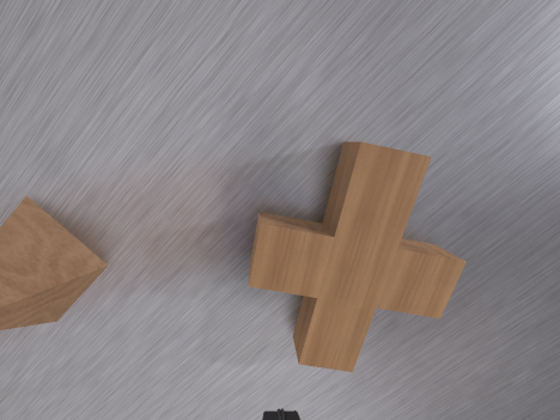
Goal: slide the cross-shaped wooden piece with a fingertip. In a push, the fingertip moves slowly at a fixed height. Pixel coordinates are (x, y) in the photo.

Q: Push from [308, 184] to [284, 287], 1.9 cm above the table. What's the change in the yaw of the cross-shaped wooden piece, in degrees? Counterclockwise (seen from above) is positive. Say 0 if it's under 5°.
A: 35
